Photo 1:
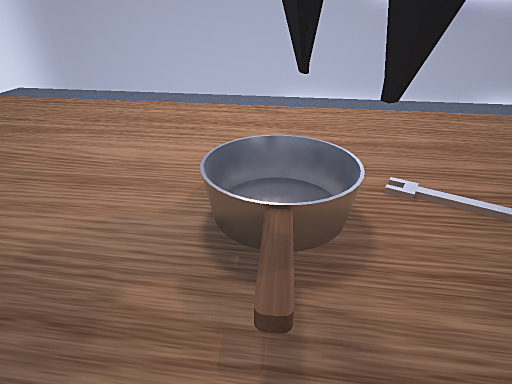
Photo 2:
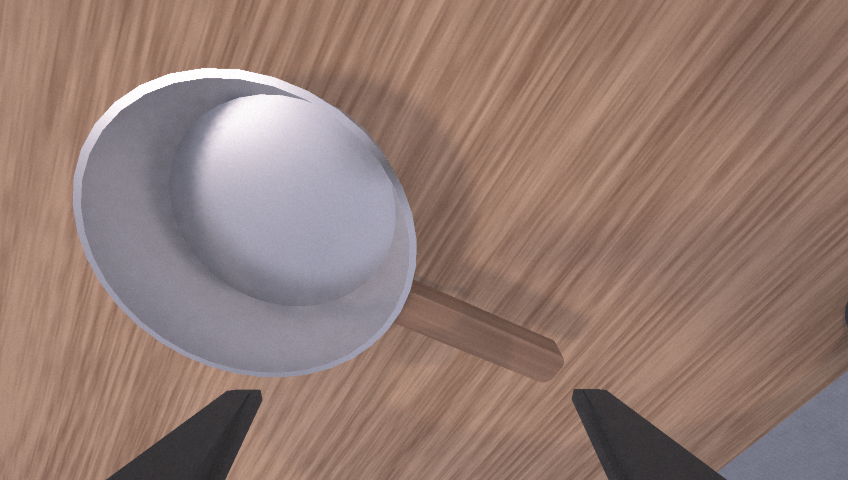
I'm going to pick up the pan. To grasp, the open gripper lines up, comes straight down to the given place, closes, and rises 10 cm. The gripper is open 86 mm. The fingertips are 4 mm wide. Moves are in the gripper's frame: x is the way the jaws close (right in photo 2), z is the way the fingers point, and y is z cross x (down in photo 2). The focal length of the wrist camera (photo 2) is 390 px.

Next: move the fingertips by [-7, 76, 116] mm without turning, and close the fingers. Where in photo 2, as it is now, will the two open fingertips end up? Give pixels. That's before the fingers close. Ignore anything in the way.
[338, 343] and [475, 343]

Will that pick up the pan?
No

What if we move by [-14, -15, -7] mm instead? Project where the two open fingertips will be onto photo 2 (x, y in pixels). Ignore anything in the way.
[182, 367] and [534, 367]

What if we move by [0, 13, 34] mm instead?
[301, 349] and [533, 349]

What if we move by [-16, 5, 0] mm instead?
[206, 406] and [512, 405]

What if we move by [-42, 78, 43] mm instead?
[232, 451] and [421, 450]

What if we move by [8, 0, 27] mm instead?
[316, 332] and [568, 332]

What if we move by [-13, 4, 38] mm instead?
[266, 323] and [498, 323]

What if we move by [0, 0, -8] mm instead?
[251, 415] and [582, 414]

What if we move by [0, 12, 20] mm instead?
[289, 375] and [545, 375]
